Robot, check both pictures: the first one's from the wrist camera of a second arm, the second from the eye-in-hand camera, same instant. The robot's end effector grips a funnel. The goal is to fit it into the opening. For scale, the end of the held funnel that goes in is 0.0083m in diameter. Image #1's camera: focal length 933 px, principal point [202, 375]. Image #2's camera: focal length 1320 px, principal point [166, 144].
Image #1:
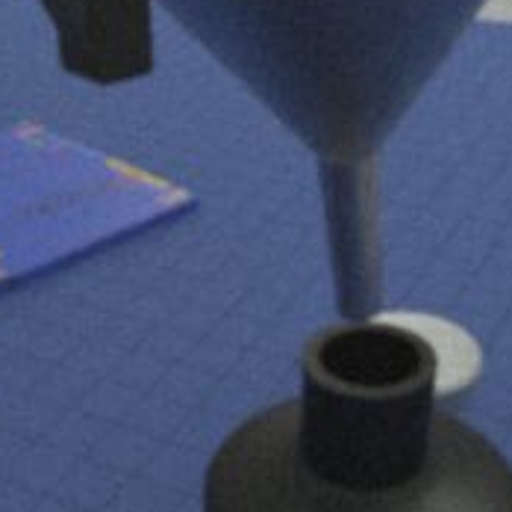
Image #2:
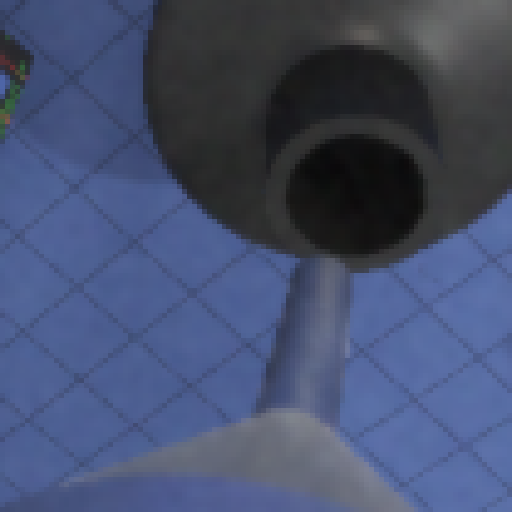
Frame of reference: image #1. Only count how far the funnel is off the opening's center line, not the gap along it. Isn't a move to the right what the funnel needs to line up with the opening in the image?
Yes
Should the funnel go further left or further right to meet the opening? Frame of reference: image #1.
right
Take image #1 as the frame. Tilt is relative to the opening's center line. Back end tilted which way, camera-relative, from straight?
Toward the camera.
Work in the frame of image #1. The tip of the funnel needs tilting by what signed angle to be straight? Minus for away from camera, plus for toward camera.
+5.2°
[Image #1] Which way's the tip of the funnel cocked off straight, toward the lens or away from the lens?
Away
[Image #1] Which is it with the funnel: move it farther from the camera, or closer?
Move it farther from the camera, 5.0 mm.
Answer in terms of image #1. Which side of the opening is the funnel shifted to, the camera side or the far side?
The camera side, 5.0 mm.
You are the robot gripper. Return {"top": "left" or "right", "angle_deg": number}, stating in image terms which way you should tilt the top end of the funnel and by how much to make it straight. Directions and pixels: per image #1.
{"top": "right", "angle_deg": 6.1}
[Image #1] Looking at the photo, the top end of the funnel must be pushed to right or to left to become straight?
right
